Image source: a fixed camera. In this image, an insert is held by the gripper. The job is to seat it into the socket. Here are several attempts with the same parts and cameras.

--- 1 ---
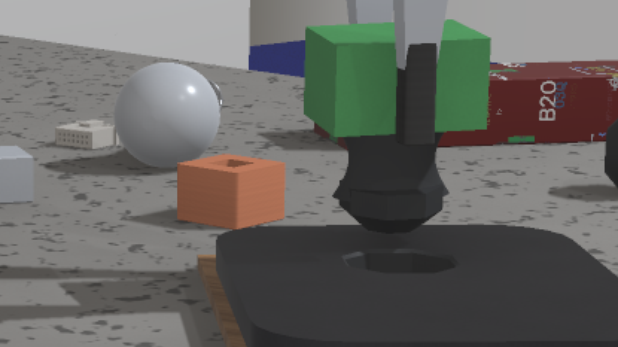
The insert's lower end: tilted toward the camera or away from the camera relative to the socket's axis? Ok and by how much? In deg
Away, 4 deg
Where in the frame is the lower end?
(389, 226)
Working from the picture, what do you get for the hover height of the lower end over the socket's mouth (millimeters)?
4 mm

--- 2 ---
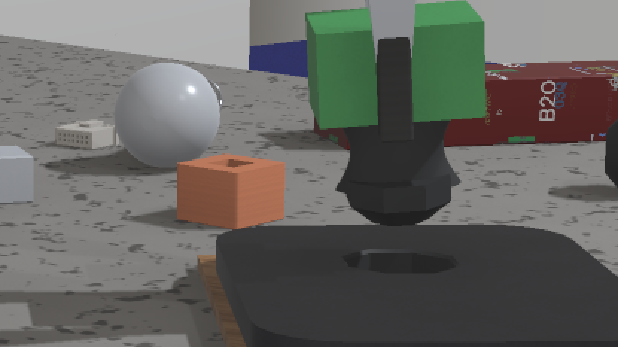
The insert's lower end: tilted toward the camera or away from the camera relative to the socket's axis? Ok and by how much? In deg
Away, 6 deg
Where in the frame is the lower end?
(399, 218)
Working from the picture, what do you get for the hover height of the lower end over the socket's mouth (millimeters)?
10 mm

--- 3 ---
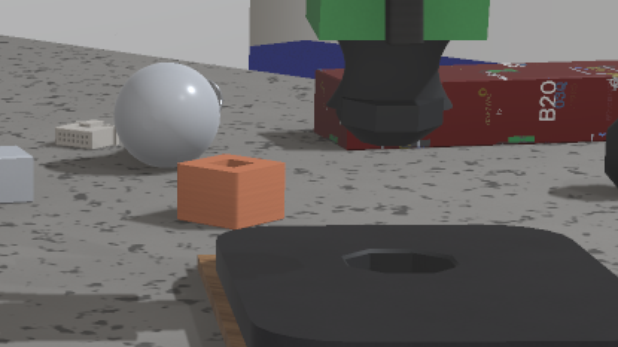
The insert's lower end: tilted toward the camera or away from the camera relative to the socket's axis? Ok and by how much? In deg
Away, 6 deg
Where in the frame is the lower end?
(387, 139)
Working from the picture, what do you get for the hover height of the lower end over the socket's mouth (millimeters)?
31 mm

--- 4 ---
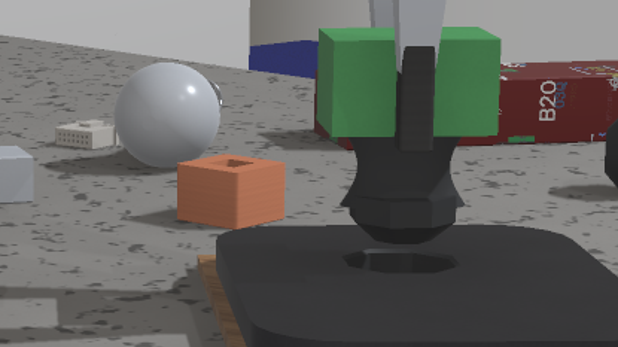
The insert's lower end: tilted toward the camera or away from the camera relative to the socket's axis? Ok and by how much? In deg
0 deg
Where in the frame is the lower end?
(401, 238)
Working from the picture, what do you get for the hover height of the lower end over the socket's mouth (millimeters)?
6 mm

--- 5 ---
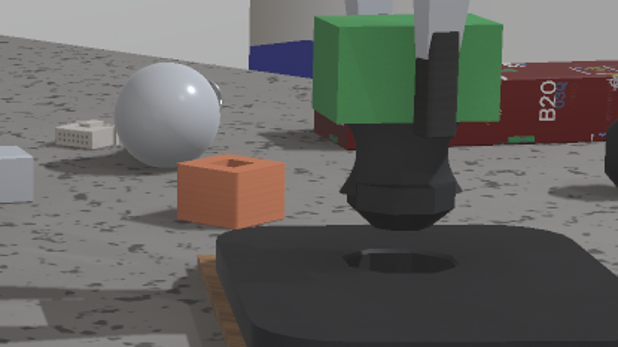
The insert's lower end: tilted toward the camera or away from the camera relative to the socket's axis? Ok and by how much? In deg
0 deg
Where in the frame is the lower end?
(399, 225)
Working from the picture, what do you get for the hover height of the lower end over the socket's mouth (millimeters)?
9 mm

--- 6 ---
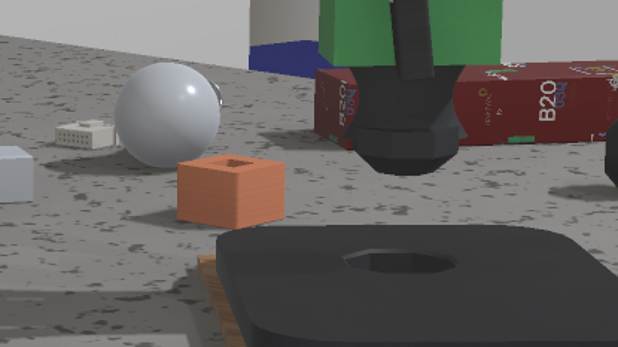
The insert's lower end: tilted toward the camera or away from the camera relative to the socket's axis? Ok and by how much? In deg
0 deg
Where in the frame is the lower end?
(403, 170)
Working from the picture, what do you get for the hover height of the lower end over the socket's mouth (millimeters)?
23 mm
